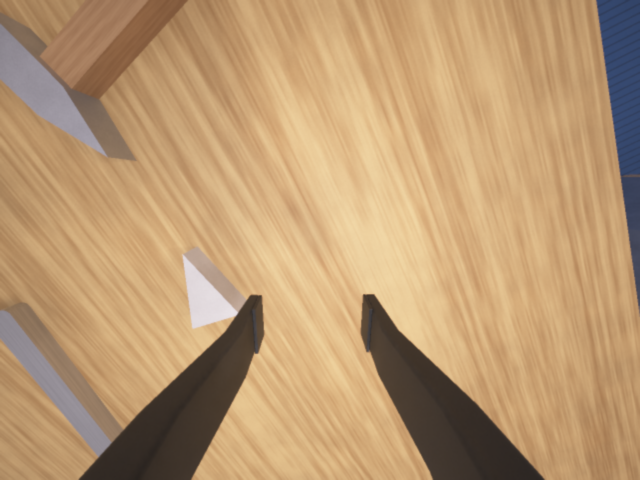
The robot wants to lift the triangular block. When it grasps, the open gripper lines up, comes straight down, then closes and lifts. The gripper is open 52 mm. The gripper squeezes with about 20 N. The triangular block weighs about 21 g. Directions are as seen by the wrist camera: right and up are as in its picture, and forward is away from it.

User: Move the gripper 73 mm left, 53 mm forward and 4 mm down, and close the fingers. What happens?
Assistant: It's held firmly, and lifts cleanly.

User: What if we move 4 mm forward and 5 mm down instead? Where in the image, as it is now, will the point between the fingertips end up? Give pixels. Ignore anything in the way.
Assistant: (313, 320)

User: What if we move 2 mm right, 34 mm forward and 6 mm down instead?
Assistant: (317, 307)

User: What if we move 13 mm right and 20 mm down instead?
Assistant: (336, 351)
